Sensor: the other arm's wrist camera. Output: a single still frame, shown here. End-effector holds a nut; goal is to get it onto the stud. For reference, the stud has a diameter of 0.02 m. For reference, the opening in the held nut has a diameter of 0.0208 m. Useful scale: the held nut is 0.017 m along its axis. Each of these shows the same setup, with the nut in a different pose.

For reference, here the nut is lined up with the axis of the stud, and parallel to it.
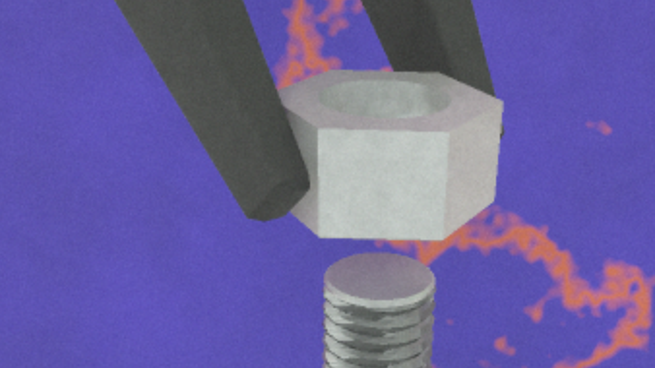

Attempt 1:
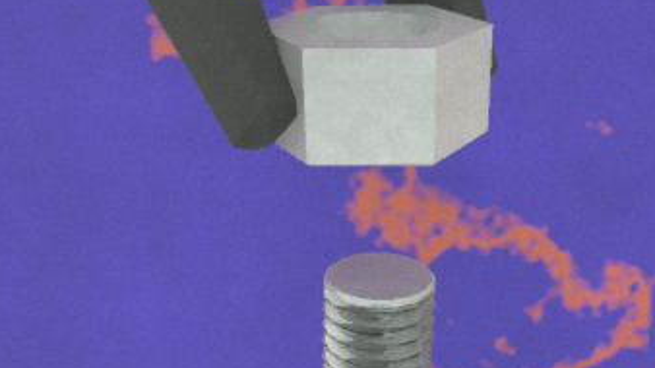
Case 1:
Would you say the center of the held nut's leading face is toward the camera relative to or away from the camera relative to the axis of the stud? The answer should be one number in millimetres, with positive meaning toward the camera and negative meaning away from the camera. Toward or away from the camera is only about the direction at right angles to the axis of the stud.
-2.3

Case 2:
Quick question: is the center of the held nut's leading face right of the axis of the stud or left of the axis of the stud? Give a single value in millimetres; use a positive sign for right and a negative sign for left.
-1.8
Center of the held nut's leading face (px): x=372, y=132
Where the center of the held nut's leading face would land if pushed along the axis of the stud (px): x=369, y=268
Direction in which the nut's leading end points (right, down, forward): [0.01, 0.88, 0.47]
